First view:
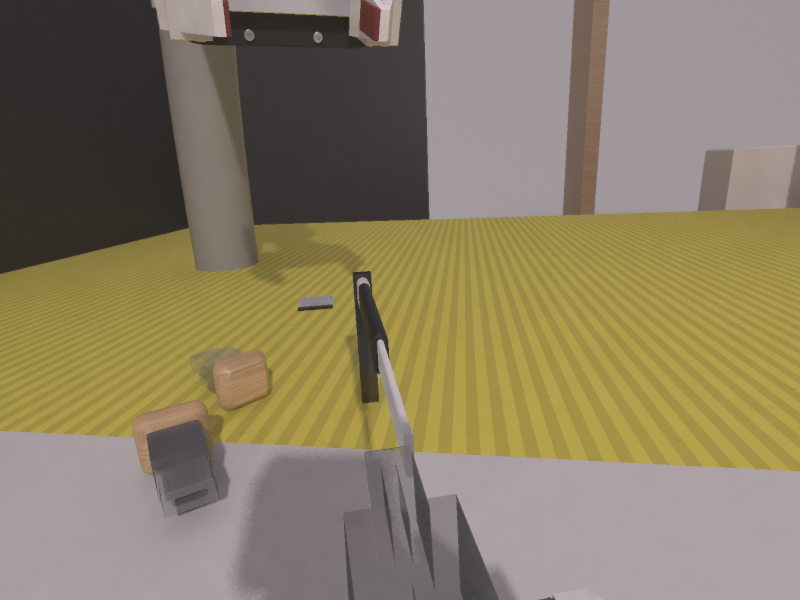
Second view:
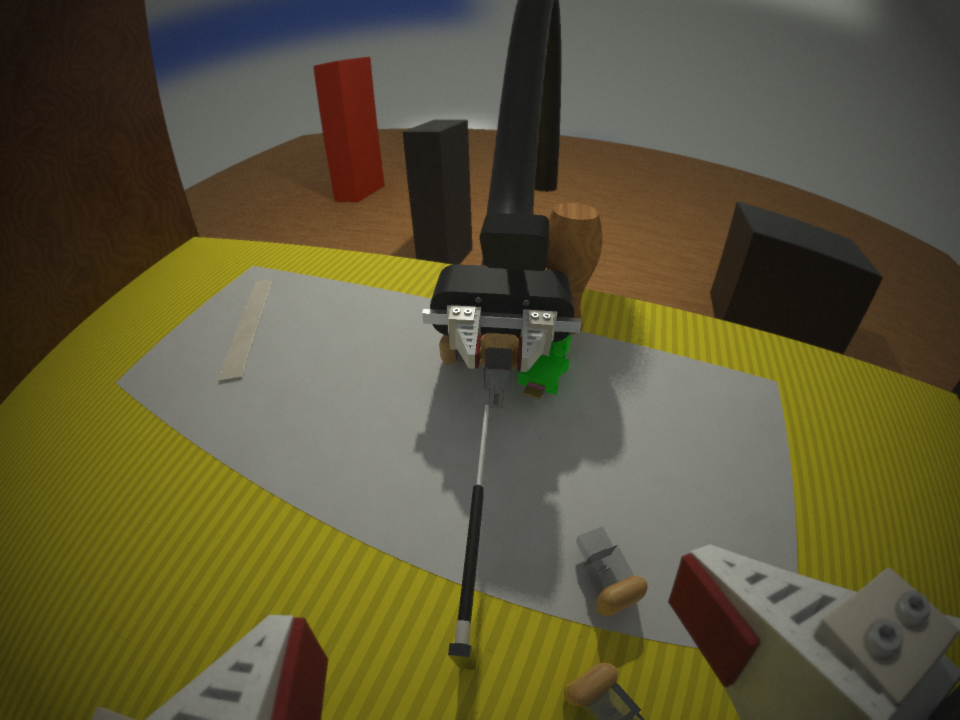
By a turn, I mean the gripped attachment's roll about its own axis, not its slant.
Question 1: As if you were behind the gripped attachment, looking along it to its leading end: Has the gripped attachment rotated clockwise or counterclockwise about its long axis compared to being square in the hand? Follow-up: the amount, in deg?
0°

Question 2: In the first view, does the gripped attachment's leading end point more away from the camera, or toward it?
away

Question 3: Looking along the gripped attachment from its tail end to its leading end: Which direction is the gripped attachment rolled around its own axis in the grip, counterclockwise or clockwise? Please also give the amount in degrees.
0°
